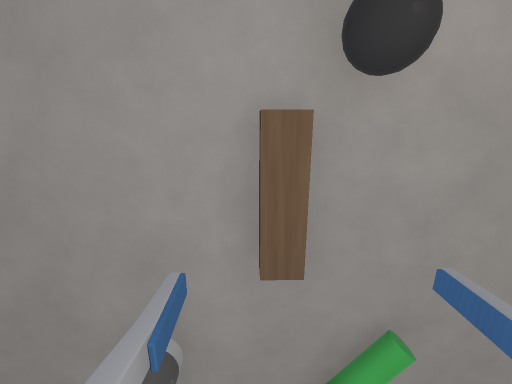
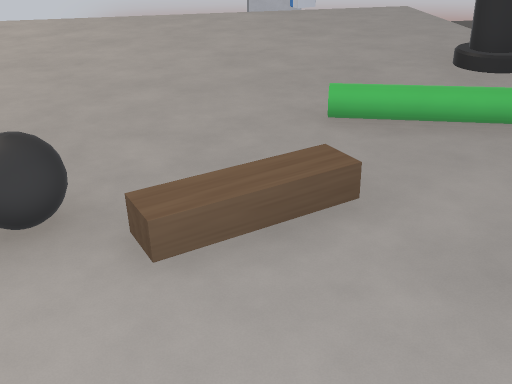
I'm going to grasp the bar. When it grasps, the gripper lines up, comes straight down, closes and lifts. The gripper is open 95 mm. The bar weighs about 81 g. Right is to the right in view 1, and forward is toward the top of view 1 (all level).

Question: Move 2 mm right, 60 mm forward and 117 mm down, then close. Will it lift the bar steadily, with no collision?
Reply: Yes

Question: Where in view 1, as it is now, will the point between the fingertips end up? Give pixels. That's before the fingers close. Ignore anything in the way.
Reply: [282, 123]

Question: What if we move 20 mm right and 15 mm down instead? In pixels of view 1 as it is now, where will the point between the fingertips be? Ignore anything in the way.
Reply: [348, 258]

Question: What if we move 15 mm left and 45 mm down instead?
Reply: [264, 231]

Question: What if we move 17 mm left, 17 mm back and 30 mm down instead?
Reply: [263, 274]

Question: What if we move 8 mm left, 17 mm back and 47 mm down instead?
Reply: [277, 256]
